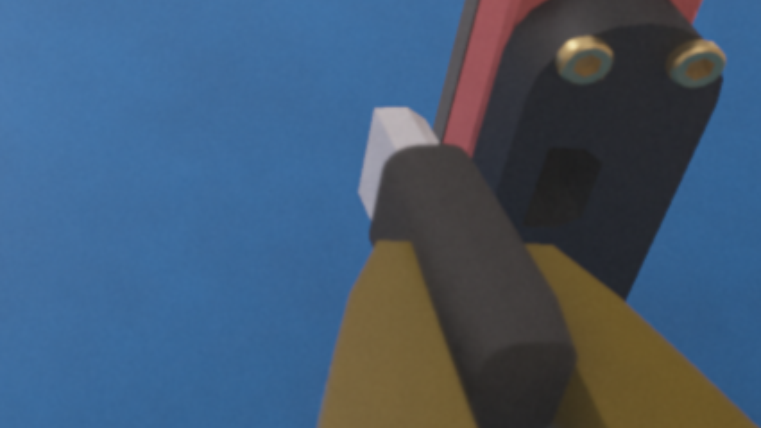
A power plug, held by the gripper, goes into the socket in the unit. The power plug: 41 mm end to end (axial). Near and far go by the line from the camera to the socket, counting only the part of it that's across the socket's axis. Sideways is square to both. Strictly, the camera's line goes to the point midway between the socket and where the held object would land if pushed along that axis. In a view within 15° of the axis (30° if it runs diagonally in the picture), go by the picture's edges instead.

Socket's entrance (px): (563, 189)
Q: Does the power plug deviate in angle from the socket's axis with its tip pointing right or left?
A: Left
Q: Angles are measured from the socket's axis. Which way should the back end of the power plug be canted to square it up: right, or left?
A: It should be canted left.
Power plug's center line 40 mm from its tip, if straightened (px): (466, 398)
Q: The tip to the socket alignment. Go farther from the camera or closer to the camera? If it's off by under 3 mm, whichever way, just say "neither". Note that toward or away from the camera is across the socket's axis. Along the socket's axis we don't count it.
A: Farther
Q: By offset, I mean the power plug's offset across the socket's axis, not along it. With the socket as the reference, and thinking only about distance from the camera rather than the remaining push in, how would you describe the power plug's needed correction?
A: Further from the camera
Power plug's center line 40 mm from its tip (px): (515, 389)
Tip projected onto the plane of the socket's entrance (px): (387, 136)
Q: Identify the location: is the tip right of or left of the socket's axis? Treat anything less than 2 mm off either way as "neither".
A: Left
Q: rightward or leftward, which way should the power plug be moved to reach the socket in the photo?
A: rightward
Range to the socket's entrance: 15.5 cm
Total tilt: 7°
